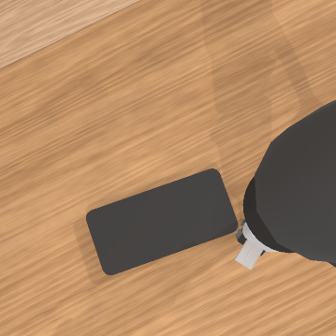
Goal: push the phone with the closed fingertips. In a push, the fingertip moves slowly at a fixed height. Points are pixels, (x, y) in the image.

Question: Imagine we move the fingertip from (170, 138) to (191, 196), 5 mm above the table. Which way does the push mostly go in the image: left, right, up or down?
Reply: down

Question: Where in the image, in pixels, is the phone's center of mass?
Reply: (162, 221)

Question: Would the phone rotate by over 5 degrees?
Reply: Yes.
